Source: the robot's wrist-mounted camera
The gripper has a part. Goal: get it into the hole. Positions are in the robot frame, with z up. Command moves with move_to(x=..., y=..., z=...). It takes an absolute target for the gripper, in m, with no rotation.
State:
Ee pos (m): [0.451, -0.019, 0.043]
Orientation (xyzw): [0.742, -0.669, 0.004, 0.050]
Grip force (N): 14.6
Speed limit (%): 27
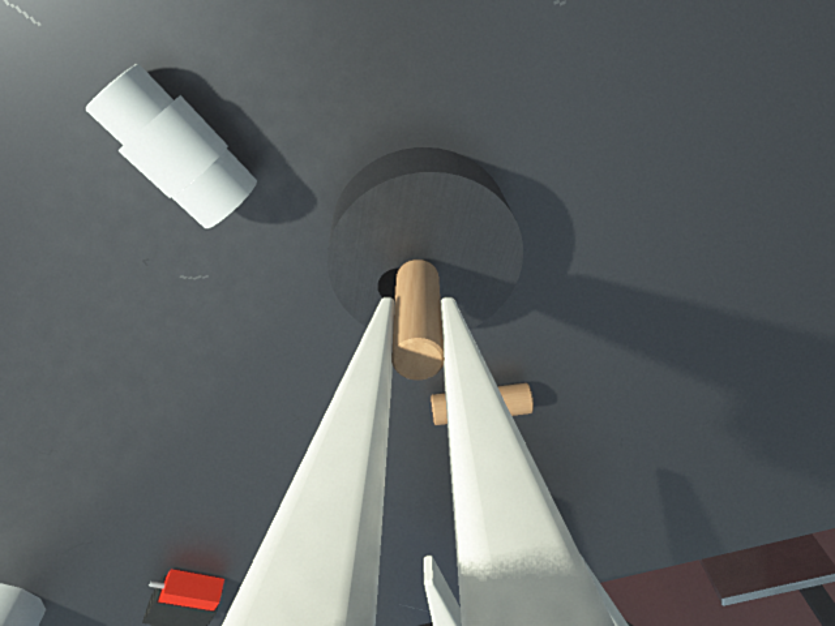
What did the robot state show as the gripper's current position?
[0.451, -0.019, 0.043]
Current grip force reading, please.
14.6 N
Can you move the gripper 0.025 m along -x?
move_to(x=0.426, y=-0.019, z=0.043)
